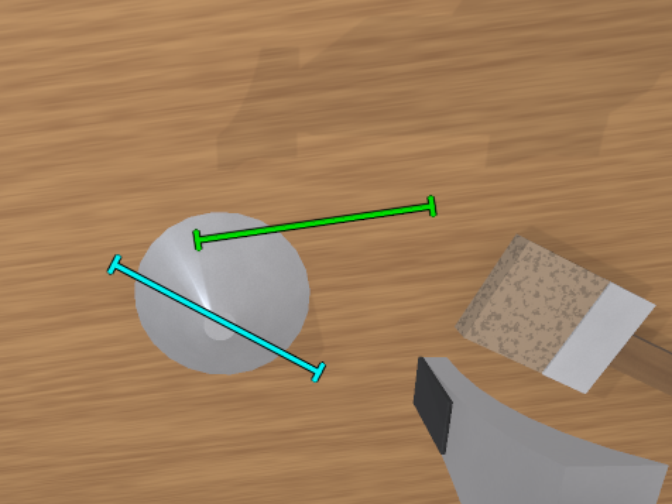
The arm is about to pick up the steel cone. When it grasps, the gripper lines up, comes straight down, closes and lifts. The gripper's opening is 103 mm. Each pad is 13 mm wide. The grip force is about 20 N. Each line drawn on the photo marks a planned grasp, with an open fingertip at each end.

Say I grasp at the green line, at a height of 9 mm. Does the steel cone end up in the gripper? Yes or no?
No
